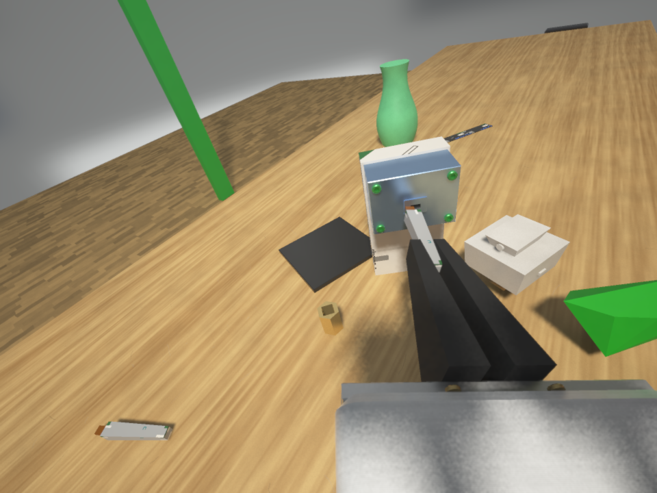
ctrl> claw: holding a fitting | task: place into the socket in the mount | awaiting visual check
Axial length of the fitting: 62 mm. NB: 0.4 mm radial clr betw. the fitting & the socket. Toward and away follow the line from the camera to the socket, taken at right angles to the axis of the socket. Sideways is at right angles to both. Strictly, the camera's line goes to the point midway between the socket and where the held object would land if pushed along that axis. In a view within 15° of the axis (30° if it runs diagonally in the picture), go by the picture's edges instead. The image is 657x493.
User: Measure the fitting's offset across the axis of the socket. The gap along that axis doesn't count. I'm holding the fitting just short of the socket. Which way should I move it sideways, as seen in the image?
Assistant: Right.
